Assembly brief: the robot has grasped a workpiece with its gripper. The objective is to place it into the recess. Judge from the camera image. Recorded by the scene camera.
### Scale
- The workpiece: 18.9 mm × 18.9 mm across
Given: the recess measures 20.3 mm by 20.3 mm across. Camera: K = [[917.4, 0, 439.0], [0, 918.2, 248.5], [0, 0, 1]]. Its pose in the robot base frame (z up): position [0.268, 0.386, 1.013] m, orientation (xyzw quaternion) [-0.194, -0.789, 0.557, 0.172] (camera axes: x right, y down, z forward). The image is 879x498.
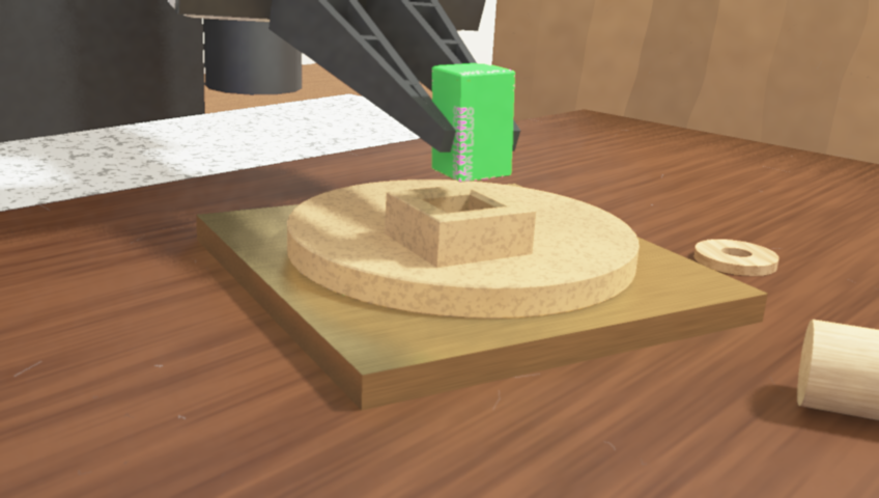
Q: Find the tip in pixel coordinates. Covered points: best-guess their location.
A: (470,172)
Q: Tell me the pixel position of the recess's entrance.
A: (459,200)
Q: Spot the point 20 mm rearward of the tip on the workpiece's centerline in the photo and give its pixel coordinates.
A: (472,111)
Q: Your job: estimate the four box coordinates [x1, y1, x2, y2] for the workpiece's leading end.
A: [433, 163, 508, 182]
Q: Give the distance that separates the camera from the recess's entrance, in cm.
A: 30.6 cm
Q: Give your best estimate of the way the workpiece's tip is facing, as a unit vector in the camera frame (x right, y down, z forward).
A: [-0.01, 0.94, 0.33]
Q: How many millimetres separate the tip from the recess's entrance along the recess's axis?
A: 11 mm
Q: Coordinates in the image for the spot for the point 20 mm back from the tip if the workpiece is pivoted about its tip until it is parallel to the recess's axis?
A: (475,111)
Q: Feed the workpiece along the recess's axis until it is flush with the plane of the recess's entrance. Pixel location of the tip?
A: (468,204)
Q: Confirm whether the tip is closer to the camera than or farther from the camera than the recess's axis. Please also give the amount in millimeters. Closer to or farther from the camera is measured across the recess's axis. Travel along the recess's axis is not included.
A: 5 mm closer
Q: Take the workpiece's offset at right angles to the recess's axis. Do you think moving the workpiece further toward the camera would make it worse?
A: Yes
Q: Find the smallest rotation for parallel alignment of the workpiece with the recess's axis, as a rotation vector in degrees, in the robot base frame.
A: [-1, -3, 0]
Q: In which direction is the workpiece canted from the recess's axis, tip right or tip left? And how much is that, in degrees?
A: 3 degrees right
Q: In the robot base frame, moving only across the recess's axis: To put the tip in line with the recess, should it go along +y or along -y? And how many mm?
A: 5 mm -y
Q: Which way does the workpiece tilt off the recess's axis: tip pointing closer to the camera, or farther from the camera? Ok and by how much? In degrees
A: 1 degree farther
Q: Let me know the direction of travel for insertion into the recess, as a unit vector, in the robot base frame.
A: [0.00, 0.00, -1.00]
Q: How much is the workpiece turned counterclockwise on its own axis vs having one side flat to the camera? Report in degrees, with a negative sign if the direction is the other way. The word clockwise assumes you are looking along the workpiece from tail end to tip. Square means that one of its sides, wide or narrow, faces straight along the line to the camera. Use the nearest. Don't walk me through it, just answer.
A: 30
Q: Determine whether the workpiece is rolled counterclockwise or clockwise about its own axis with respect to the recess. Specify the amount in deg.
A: 2 degrees clockwise
